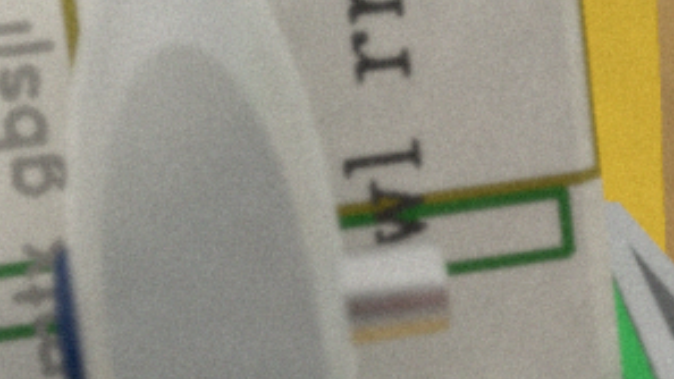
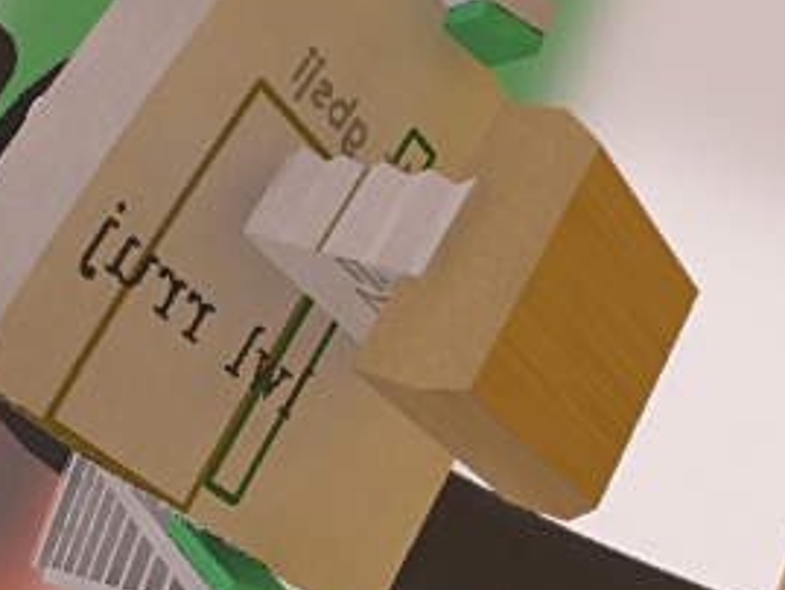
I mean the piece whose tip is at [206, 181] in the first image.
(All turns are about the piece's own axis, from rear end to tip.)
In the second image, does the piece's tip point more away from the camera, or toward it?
Toward
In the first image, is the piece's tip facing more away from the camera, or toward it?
Away
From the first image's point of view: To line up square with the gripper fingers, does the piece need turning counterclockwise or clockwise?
Clockwise
